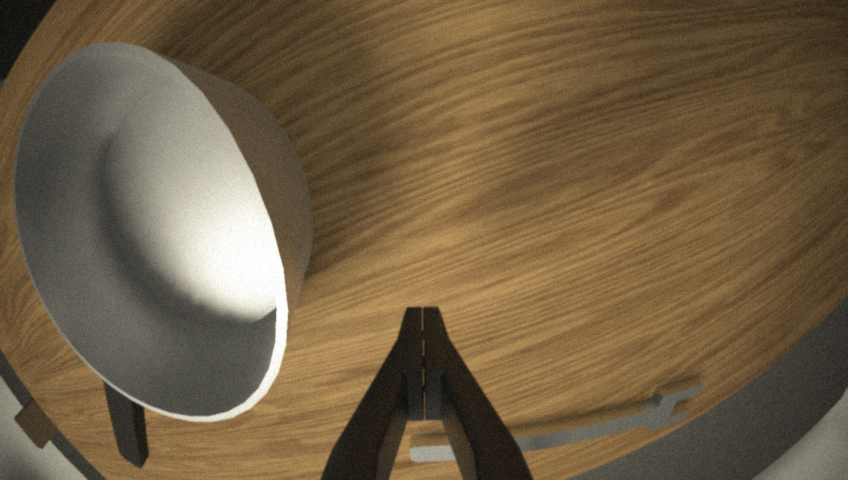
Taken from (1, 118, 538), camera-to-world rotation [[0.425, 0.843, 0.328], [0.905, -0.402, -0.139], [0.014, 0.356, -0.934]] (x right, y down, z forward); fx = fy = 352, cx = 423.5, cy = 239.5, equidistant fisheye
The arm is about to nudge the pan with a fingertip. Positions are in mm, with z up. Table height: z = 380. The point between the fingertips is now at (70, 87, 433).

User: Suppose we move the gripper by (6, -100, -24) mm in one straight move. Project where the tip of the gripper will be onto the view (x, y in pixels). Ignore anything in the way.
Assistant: (256, 371)

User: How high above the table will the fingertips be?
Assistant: 29 mm

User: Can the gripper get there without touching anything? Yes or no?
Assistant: No
